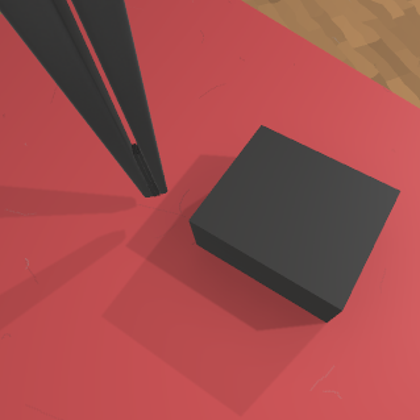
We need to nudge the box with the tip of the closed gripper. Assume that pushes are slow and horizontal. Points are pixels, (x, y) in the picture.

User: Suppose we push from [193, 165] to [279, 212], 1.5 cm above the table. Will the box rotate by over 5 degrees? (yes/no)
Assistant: no
